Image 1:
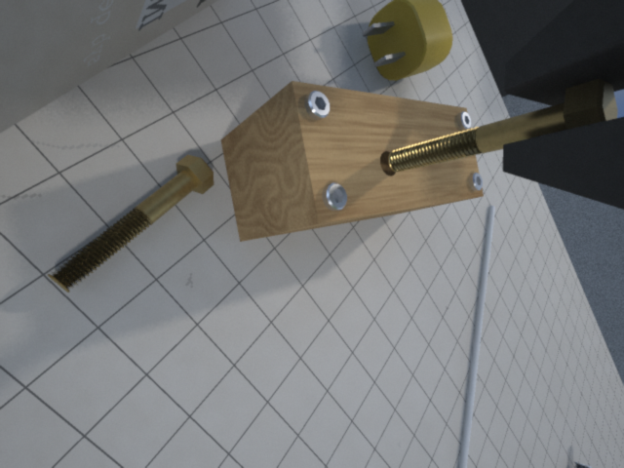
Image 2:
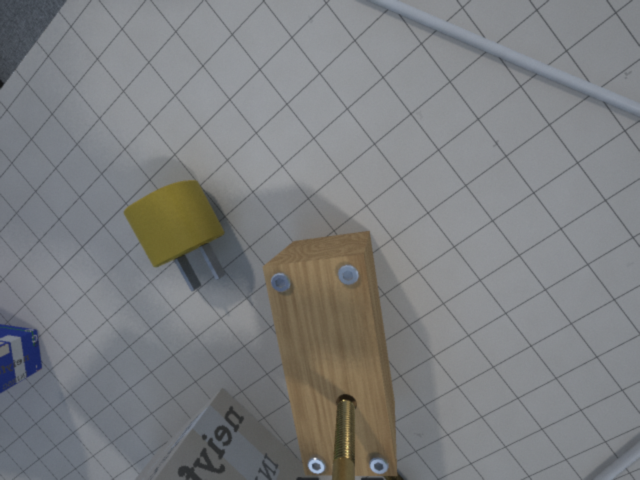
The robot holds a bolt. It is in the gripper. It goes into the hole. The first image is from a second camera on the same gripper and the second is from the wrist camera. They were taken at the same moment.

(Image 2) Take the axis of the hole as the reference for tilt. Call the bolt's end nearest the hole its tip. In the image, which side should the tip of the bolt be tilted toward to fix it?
Right
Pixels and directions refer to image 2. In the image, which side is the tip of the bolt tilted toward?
Left
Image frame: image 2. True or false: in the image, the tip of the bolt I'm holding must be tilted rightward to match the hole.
True
